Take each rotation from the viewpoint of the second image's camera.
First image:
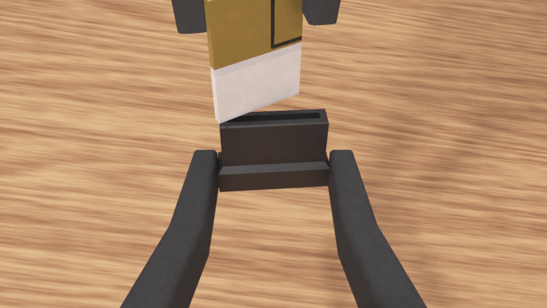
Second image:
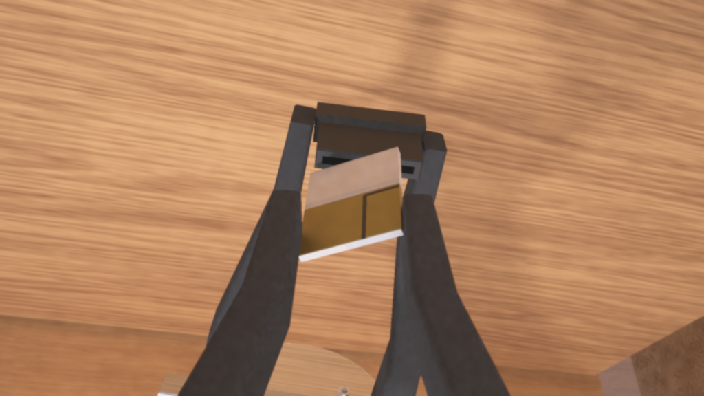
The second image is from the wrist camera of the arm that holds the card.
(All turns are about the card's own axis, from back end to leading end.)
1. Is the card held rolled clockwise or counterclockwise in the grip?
counterclockwise
